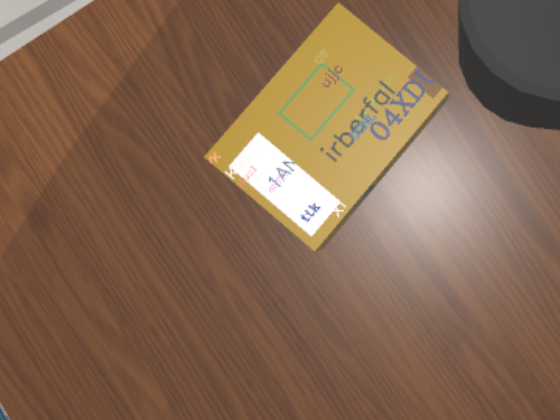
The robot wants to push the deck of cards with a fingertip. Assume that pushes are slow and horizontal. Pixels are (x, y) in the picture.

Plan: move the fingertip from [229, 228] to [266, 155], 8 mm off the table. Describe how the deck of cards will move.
It slides, and turns clockwise by about 10° (seen from above).
